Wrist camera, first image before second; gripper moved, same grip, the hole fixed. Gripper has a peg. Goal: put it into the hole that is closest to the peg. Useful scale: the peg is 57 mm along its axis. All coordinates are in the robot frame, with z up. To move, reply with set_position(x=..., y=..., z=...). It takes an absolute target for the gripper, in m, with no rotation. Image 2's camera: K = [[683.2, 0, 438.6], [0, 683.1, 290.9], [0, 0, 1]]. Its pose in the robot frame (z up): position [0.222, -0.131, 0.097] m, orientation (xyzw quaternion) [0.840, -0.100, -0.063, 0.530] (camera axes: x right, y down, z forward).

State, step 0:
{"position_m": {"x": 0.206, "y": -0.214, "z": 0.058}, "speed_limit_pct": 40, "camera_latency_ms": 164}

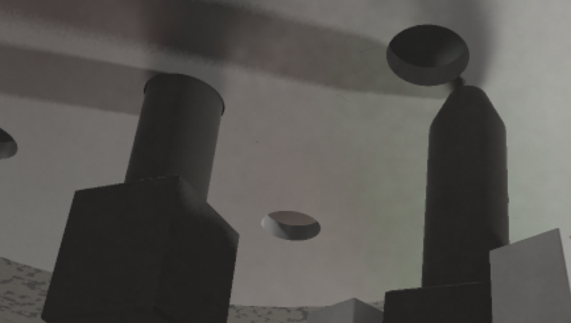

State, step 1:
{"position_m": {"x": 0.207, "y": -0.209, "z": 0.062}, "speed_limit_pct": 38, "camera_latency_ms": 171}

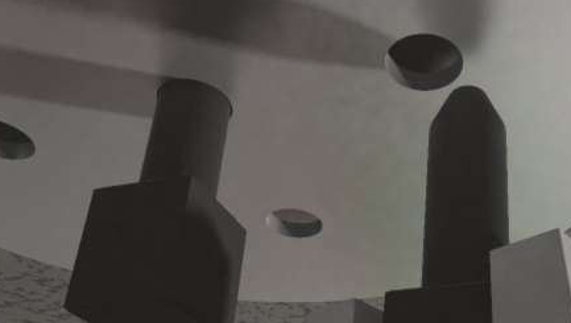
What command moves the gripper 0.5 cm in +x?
set_position(x=0.212, y=-0.209, z=0.062)
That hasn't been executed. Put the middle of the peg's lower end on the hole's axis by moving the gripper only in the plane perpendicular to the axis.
set_position(x=0.201, y=-0.206, z=0.062)
